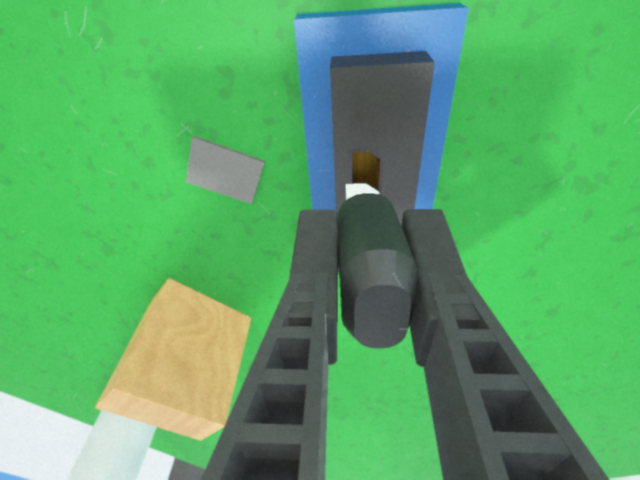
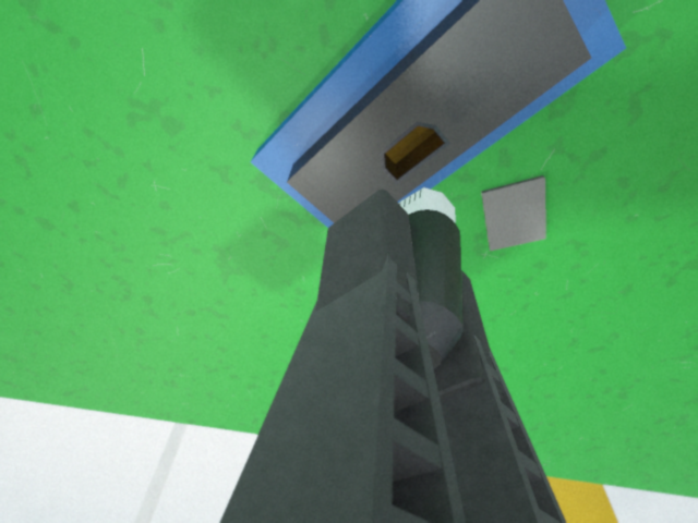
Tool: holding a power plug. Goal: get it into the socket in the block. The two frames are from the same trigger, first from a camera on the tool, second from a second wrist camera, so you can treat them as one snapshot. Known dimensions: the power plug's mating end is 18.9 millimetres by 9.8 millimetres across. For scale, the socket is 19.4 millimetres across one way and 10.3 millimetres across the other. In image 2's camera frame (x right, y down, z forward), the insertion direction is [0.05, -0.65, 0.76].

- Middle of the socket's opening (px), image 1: (365, 175)
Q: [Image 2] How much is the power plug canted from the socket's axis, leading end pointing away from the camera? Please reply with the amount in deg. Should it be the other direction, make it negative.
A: -2
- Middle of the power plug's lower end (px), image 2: (414, 211)
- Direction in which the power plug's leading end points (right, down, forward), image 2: [0.19, -0.70, 0.69]
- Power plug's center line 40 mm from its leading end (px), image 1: (378, 299)
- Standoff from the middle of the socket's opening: 28.1 mm
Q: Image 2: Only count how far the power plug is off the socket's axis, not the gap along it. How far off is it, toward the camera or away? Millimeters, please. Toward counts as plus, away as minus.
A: -4.2 mm
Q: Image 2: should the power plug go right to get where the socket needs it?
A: yes
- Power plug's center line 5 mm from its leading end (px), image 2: (412, 223)
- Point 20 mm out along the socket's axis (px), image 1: (368, 206)
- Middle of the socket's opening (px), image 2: (410, 151)
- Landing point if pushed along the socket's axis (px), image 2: (407, 164)
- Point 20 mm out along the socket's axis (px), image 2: (415, 182)
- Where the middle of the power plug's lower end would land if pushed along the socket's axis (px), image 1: (358, 167)
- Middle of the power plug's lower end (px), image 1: (361, 212)
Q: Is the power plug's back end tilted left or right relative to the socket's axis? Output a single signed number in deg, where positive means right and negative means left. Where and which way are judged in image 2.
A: -9
